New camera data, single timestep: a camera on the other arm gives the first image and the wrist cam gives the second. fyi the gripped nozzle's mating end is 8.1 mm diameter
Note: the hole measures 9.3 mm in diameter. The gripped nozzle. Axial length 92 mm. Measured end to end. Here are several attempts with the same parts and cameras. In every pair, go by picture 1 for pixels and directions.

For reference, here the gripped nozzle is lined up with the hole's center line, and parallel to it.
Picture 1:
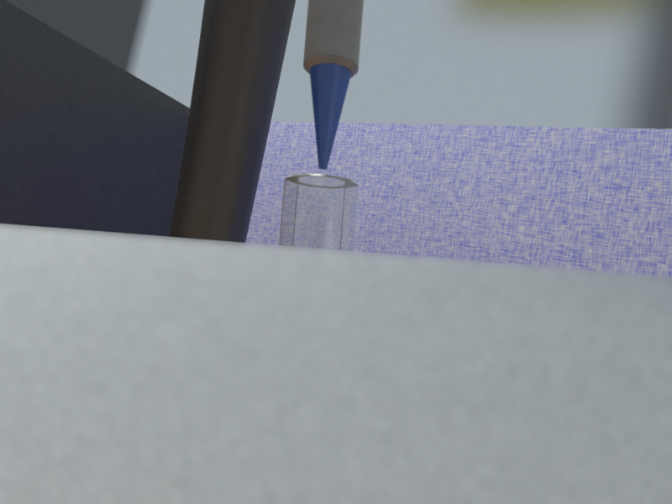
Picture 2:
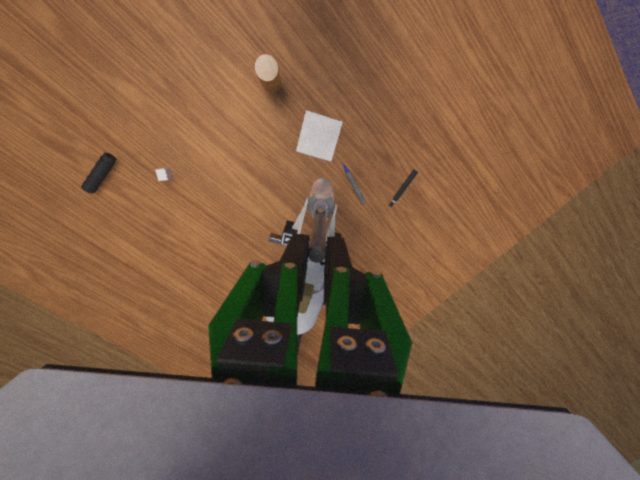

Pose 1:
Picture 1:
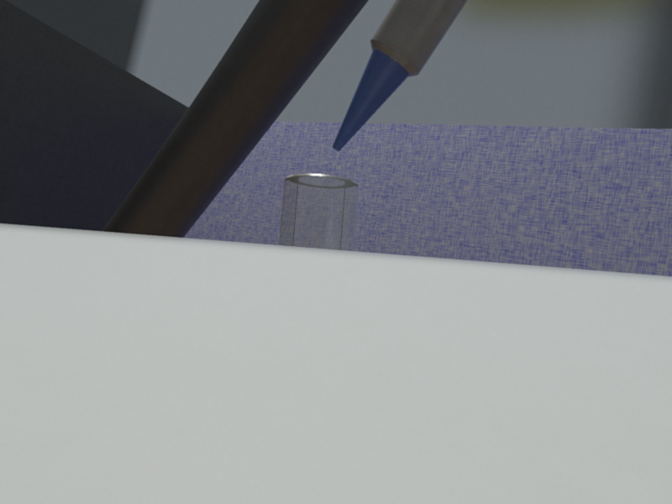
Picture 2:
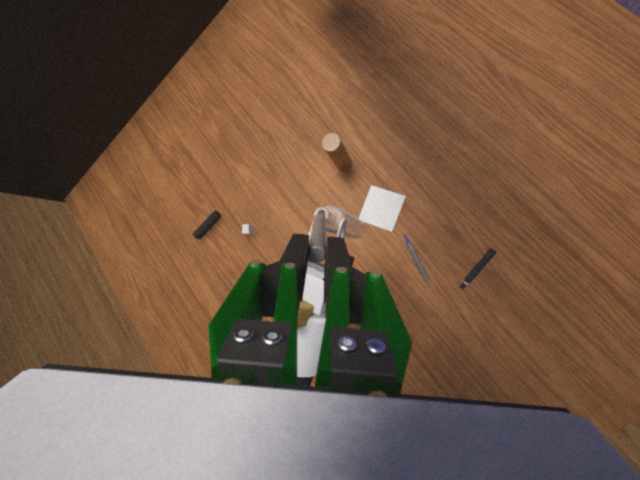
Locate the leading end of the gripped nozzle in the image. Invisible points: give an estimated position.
(335, 149)

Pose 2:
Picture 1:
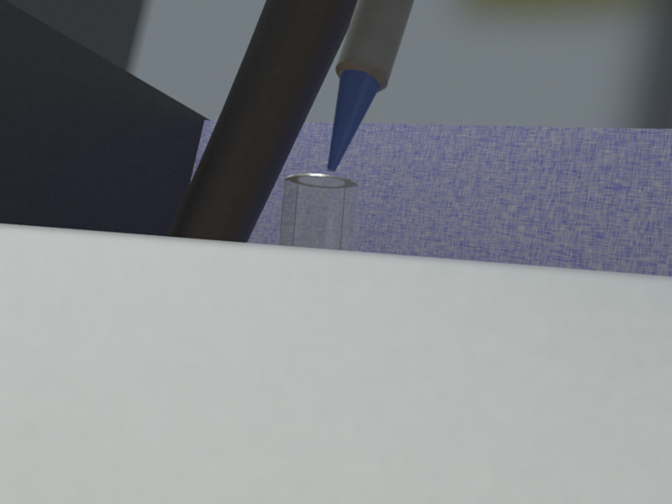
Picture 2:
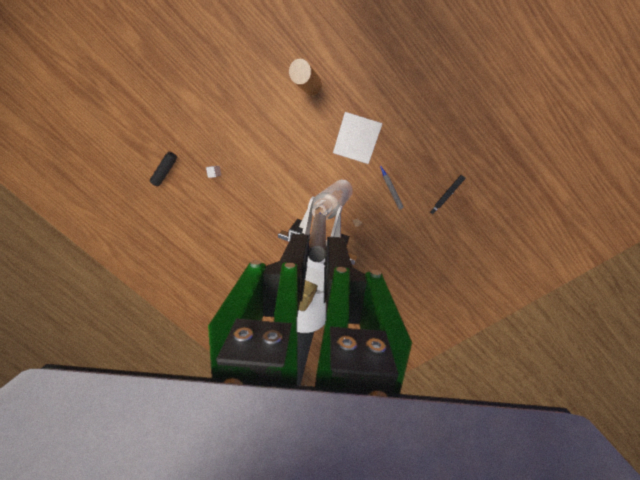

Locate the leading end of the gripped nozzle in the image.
(331, 170)

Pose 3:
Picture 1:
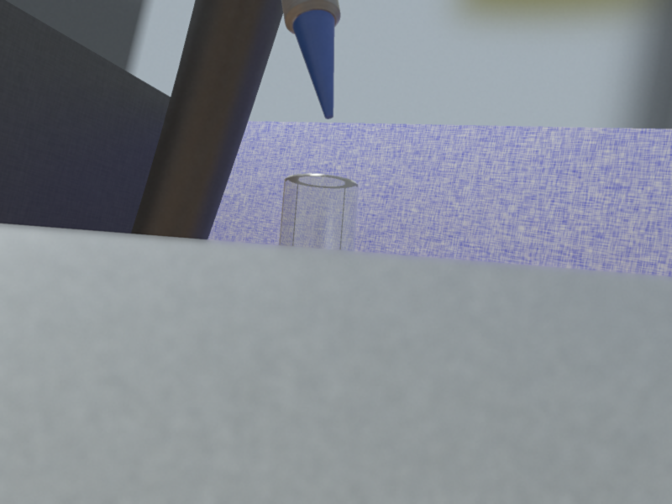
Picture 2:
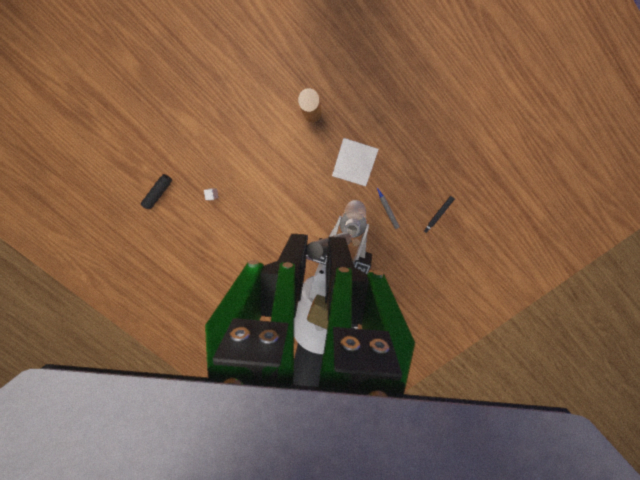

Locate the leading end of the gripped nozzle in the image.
(329, 117)
